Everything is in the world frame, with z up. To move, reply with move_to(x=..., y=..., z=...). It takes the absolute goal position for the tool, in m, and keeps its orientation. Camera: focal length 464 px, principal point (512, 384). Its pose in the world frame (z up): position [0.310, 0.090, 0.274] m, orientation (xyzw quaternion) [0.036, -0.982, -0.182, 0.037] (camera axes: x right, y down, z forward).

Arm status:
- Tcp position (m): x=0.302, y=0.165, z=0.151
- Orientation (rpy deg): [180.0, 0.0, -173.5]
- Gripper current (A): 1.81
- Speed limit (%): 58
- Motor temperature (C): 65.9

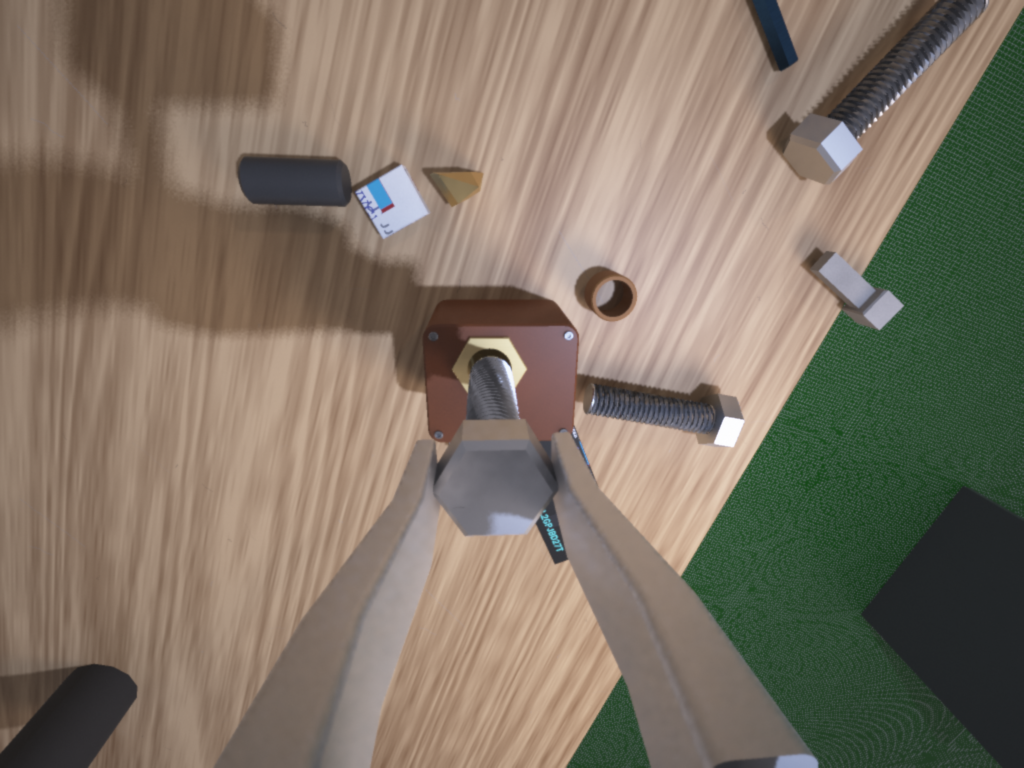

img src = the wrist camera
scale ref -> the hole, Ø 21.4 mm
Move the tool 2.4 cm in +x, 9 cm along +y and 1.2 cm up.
move_to(x=0.326, y=0.255, z=0.163)
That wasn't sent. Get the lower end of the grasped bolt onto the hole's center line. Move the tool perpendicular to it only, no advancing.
move_to(x=0.302, y=0.165, z=0.151)
